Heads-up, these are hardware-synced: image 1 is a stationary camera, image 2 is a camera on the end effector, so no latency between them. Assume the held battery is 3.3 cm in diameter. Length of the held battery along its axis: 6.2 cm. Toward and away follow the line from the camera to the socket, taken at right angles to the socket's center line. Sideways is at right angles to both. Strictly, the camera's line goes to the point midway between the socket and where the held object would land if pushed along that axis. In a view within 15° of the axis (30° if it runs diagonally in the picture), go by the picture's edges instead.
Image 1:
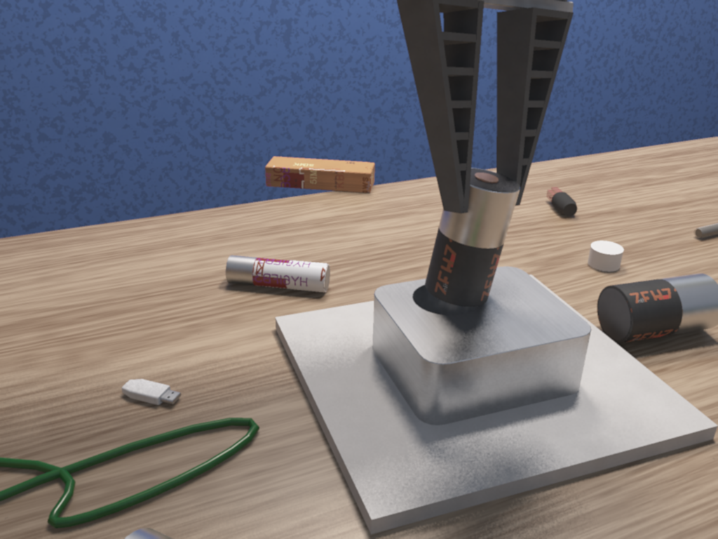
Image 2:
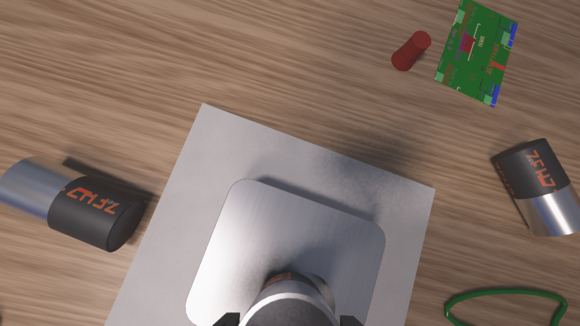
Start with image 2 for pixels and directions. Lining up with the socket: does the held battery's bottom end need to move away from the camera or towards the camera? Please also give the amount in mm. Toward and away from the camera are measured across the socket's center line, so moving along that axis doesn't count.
away, 3.6 mm
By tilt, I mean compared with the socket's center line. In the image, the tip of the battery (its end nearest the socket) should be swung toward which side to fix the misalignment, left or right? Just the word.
left
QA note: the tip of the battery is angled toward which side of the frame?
Right
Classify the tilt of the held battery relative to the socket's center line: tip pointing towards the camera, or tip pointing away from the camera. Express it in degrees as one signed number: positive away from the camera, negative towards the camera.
+8
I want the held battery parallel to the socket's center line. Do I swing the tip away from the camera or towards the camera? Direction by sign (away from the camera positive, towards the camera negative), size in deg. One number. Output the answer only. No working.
-8
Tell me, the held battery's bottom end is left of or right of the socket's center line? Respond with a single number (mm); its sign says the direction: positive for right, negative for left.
-5.4
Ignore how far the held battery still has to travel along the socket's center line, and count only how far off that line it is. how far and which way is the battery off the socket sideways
5.4 mm left
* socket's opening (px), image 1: (445, 298)
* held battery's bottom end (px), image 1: (456, 290)
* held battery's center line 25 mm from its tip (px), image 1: (467, 247)
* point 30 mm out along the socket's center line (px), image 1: (450, 245)
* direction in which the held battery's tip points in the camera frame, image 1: [-0.17, 0.88, 0.44]
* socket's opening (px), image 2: (302, 307)
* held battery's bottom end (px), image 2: (290, 307)
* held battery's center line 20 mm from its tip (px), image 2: (289, 318)
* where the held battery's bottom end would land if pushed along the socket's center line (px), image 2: (289, 306)
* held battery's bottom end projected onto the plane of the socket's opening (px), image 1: (455, 295)
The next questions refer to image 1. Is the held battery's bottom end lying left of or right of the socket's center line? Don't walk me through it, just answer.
right
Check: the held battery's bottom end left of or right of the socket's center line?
right
